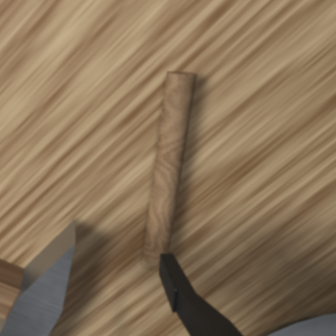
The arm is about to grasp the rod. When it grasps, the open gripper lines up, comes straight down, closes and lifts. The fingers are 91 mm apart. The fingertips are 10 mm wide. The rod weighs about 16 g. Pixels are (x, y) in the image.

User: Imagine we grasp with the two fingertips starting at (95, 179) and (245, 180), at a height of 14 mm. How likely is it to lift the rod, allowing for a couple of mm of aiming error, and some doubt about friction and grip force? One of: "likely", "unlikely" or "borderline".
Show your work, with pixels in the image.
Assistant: Way in: clear.
The fingers overlap it by 3 mm from their tips.
They meet a corner or a slope.
That's too steep for friction to hold.
Answer: unlikely
